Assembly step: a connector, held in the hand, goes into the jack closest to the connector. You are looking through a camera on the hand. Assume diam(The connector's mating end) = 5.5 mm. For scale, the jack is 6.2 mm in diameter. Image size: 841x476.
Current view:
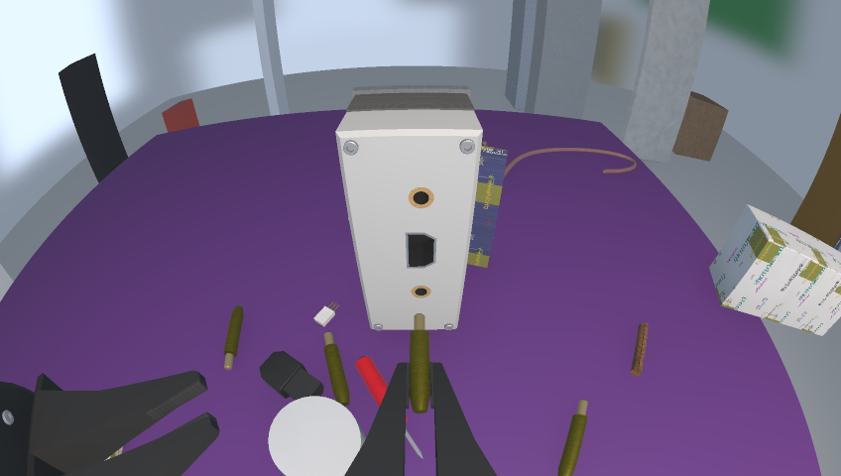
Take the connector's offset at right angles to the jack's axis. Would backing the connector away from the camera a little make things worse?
Yes
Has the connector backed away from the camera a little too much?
Yes
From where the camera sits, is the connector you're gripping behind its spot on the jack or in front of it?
Behind
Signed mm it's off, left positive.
0.9 mm
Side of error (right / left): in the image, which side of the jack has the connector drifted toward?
Left
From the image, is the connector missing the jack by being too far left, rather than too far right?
Yes
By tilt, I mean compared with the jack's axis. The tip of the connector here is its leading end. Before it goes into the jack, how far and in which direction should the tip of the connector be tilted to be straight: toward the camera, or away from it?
3° away from the camera
